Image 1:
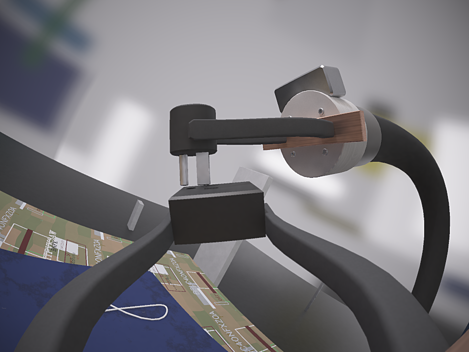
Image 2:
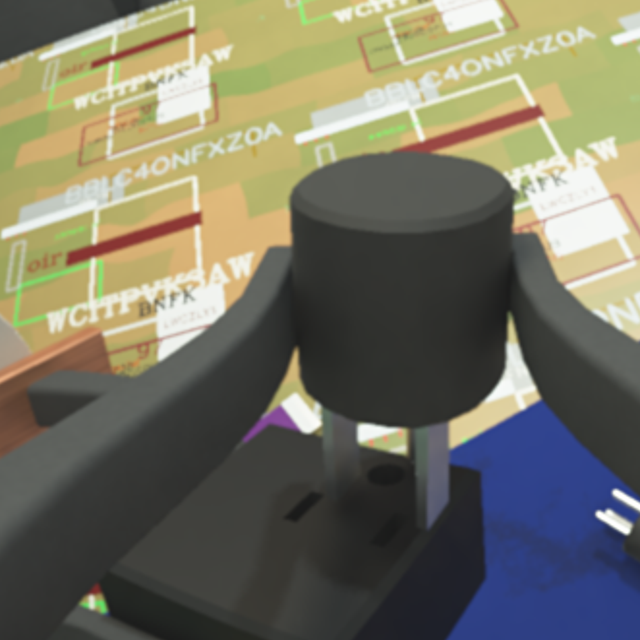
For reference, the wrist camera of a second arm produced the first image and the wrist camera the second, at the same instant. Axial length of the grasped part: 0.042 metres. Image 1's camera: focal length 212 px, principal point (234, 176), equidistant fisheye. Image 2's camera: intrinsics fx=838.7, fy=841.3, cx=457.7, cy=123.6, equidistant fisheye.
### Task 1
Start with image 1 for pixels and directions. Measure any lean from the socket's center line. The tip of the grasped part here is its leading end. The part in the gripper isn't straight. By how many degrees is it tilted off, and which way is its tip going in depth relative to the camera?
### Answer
5°, tip toward the camera

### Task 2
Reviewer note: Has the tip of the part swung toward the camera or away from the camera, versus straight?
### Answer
The tip has swung 5° toward the camera.

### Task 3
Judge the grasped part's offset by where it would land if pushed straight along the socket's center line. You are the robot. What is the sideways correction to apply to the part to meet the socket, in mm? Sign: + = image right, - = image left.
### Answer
+3.6 mm

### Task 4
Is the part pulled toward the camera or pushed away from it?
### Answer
pushed

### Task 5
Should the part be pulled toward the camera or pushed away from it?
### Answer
pulled

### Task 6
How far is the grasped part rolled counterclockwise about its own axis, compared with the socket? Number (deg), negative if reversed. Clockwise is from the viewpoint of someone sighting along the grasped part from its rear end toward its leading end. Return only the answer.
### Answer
1

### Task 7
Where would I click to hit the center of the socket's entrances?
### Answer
(202, 187)

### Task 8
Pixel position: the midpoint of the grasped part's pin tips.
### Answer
(195, 185)

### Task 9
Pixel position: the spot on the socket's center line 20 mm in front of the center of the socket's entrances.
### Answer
(198, 149)

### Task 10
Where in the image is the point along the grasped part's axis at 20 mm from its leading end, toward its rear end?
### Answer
(193, 148)

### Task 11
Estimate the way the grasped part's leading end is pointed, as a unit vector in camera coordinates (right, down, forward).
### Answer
[0.05, 1.00, -0.02]

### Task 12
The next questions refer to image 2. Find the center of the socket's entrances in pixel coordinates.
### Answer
(365, 497)

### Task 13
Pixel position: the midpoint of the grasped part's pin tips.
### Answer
(404, 480)

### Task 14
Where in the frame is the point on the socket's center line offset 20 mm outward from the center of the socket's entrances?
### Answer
(349, 364)

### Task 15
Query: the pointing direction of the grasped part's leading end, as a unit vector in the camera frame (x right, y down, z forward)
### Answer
[-0.02, 0.97, 0.25]

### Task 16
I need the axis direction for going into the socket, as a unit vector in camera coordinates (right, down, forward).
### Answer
[0.05, 0.98, 0.18]

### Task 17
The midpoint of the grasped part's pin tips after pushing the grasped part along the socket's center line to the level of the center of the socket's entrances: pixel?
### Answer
(405, 487)

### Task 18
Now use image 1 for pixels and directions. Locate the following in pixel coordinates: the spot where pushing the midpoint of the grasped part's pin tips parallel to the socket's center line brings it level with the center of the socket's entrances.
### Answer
(195, 187)

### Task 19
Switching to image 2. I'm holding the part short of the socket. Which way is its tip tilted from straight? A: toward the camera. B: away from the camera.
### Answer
B

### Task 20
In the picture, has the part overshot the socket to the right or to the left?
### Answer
It has overshot to the right.

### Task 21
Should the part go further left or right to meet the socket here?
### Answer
left
